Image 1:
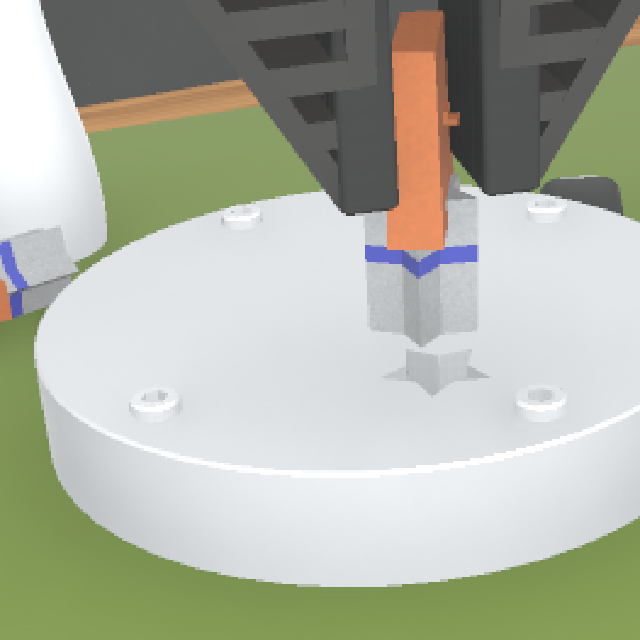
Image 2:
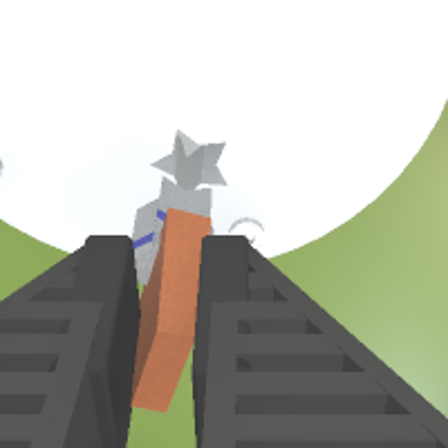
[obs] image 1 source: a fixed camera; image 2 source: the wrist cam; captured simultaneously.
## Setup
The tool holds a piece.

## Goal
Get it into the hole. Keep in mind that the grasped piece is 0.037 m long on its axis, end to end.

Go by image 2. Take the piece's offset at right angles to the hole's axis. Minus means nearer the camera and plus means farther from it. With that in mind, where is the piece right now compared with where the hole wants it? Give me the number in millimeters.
+4 mm
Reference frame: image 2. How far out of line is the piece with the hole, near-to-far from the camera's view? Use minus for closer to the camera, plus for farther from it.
+4 mm
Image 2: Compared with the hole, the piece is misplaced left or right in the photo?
Left
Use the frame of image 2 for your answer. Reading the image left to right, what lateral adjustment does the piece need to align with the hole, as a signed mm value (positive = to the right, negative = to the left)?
+1 mm
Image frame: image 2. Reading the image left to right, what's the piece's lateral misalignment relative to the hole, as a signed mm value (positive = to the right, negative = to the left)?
-1 mm
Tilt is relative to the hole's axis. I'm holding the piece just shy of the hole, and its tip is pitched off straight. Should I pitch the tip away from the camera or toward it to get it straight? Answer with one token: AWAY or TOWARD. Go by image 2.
AWAY
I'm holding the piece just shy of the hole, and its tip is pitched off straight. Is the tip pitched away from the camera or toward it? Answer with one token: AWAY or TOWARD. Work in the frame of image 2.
TOWARD
